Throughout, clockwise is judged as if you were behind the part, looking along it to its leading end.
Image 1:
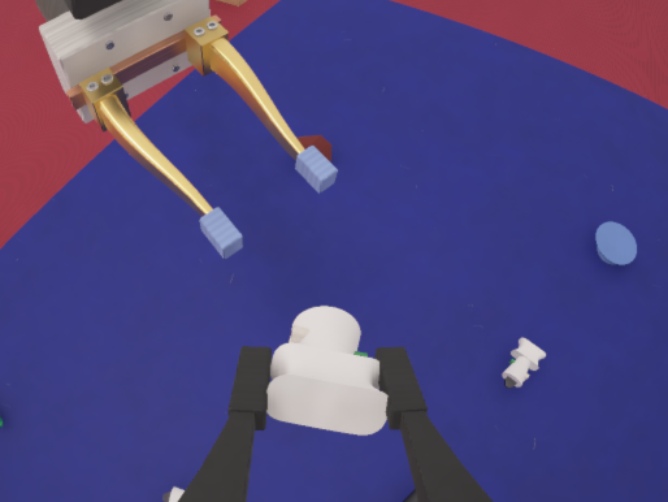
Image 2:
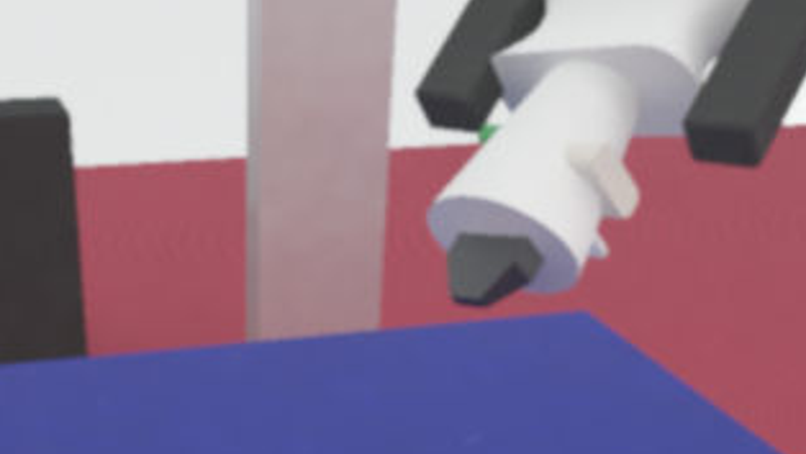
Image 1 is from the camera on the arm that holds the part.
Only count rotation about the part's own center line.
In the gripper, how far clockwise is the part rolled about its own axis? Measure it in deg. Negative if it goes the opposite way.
11.9
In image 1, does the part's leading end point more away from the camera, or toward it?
away
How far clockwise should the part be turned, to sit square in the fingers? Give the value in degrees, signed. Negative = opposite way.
-11.9
